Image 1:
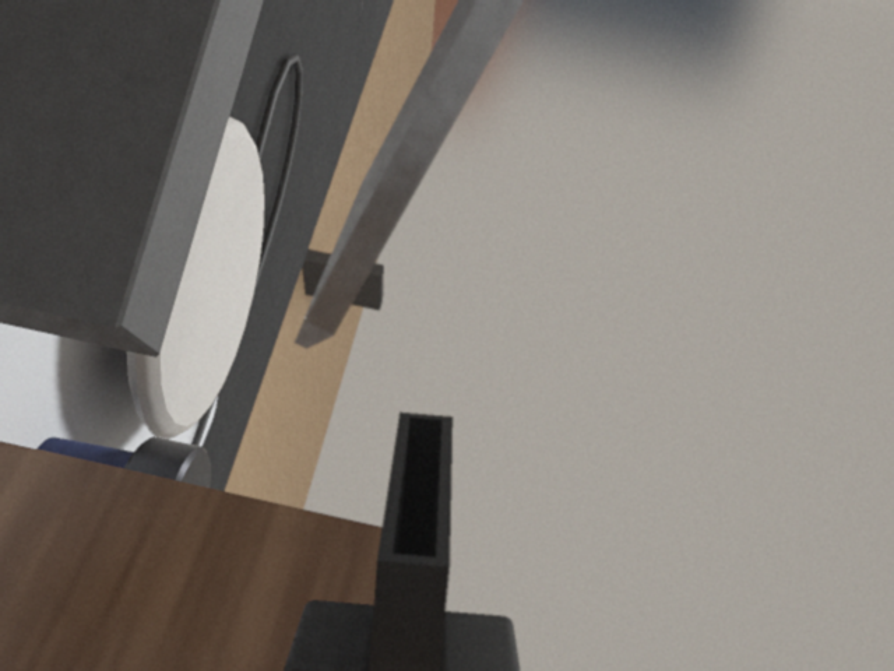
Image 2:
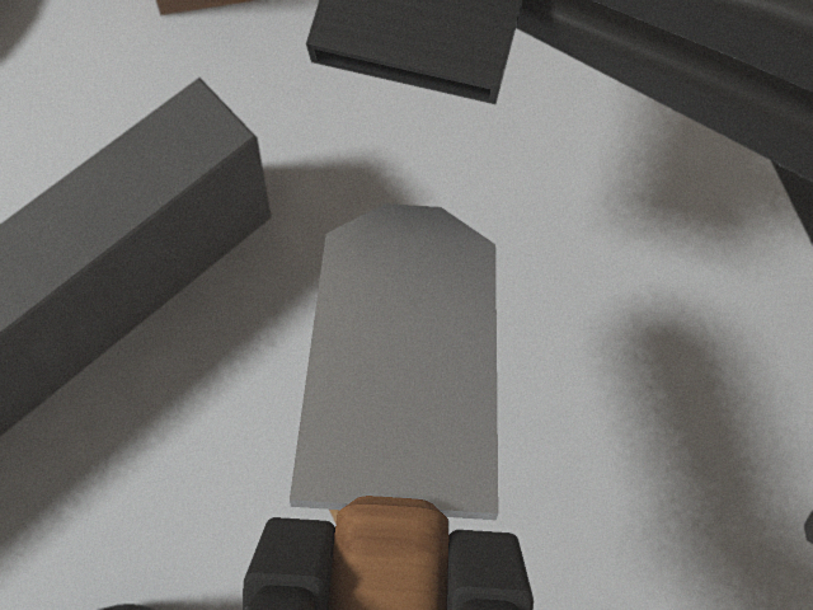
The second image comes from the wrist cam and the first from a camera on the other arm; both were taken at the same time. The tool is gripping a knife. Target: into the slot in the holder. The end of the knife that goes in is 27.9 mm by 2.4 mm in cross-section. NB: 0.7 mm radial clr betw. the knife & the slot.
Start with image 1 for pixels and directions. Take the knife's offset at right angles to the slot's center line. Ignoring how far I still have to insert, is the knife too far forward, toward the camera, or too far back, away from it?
It's too far forward.

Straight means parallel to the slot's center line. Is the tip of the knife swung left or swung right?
It's swung left.

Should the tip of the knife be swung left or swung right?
It should be swung right.

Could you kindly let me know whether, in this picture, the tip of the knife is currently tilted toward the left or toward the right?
The tip is tilted toward the left.

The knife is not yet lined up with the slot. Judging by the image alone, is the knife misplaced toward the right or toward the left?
Toward the left

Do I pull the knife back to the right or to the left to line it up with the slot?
right

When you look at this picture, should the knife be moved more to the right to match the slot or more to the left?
right

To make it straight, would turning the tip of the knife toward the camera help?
Yes

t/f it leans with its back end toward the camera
true

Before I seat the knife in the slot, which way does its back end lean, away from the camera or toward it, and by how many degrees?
Toward the camera, by 14 degrees.
